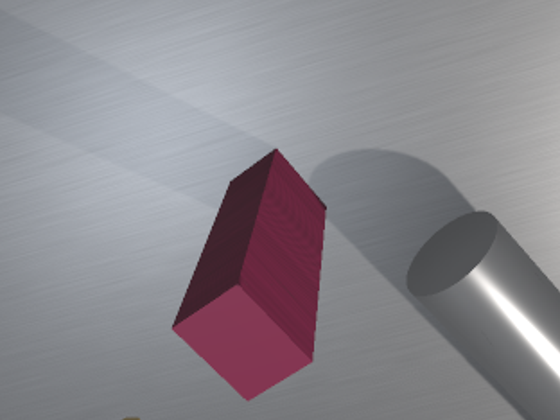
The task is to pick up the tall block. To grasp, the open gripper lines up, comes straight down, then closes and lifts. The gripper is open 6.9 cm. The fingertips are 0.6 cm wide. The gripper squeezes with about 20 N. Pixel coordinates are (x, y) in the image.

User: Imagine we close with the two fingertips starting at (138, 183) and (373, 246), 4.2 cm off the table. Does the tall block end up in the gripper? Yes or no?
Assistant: No
